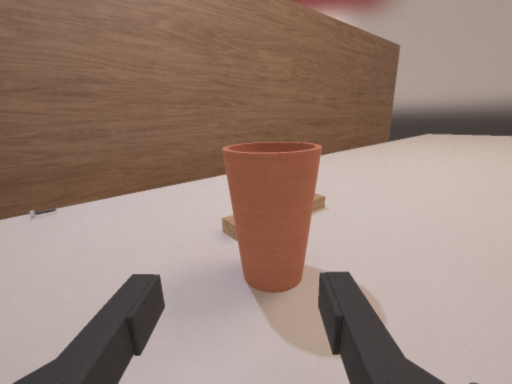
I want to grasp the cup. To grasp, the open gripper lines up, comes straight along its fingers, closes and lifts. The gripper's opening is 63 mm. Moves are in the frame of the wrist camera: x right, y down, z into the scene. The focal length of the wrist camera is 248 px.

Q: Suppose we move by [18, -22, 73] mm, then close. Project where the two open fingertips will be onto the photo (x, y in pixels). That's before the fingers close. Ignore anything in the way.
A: [227, 218] and [317, 216]

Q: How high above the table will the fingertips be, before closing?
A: 45 mm

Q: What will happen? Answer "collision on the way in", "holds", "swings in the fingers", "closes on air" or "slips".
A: holds

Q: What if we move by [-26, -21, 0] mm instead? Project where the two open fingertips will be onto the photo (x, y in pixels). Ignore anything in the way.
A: [98, 240] and [252, 237]

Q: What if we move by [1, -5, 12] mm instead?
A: [175, 268] and [314, 266]

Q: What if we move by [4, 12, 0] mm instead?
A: [173, 319] and [328, 317]

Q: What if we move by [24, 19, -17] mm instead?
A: [215, 367] and [404, 366]
